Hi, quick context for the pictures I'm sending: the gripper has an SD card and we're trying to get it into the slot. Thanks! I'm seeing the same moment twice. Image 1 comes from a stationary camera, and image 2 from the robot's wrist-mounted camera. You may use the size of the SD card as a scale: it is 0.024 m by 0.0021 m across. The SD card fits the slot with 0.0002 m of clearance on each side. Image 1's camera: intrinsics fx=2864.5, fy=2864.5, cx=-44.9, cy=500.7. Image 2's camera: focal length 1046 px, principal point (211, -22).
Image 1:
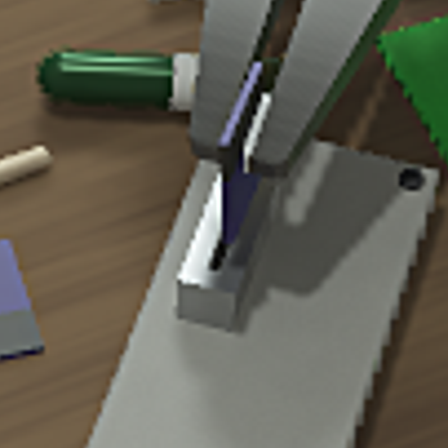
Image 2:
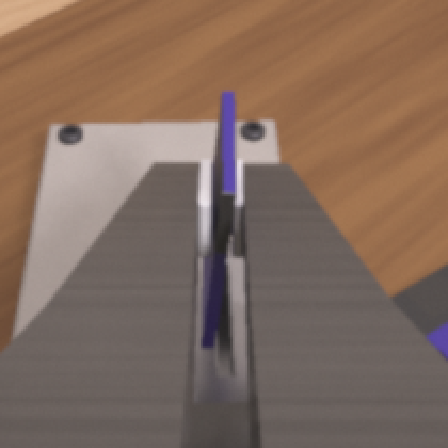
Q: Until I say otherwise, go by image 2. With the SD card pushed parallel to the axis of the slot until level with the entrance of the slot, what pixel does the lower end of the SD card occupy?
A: (208, 322)
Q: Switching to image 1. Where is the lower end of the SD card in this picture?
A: (245, 203)
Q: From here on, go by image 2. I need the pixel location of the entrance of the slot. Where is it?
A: (223, 315)
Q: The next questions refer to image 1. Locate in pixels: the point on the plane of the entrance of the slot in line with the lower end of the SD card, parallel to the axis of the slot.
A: (243, 225)
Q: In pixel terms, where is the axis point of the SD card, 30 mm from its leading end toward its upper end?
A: (241, 109)
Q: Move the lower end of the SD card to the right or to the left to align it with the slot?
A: Left
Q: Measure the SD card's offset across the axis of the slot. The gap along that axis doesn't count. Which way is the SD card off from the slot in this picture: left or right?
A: right
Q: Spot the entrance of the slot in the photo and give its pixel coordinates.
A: (229, 227)
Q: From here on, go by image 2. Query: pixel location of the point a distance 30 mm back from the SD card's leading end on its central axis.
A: (227, 149)
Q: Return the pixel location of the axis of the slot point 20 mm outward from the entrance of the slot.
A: (223, 227)
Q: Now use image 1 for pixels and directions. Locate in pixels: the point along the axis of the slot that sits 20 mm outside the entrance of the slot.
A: (236, 168)
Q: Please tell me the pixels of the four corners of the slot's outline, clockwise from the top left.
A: (240, 184), (250, 187), (219, 270), (208, 267)
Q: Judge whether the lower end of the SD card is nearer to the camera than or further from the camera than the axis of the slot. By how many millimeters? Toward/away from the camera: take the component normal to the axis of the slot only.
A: Further, 1 mm
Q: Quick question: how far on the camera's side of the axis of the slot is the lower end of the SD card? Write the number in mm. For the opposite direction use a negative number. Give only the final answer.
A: -1
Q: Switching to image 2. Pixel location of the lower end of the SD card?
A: (208, 290)
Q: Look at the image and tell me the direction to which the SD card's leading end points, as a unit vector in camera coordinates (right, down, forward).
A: [-0.10, 0.86, 0.50]
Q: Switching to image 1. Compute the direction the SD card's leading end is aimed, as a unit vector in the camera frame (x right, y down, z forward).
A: [0.11, 0.57, 0.81]
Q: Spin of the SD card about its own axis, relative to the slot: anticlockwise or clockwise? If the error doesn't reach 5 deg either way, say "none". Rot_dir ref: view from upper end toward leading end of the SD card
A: none
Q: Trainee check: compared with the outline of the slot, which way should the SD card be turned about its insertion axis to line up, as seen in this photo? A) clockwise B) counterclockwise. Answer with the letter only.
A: B
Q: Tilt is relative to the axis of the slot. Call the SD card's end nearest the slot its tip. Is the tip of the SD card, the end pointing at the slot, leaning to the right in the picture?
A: Yes
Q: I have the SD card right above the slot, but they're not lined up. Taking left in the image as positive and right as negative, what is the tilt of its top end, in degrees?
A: 6°
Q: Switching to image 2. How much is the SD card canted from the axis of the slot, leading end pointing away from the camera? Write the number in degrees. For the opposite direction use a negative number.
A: 0
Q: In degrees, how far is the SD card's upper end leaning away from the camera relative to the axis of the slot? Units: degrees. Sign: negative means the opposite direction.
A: 0
